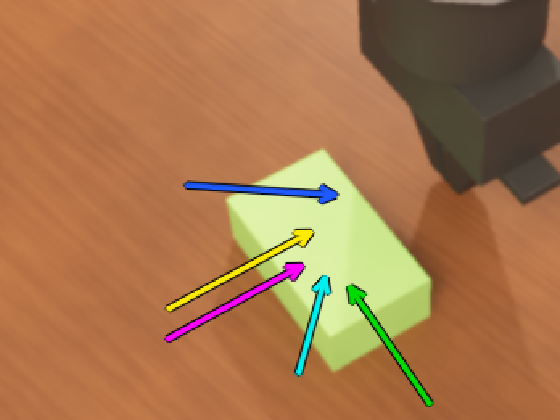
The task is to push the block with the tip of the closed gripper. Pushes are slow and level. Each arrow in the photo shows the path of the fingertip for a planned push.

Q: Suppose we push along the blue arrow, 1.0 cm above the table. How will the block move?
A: It slides, and turns clockwise by about 20° (seen from above).
